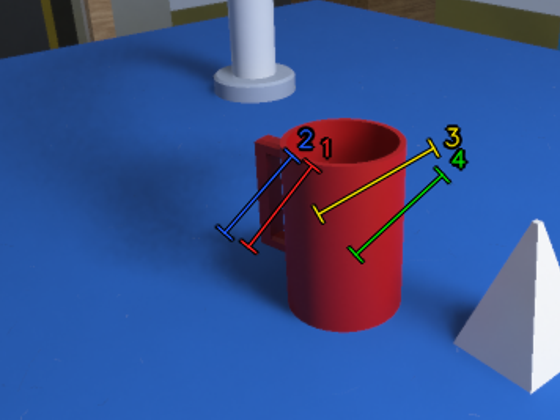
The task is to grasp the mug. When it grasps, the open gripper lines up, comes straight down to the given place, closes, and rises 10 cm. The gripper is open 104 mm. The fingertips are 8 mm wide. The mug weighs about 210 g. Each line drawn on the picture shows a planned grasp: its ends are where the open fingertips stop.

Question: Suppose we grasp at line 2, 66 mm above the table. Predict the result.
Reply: It's held firmly, and lifts cleanly.
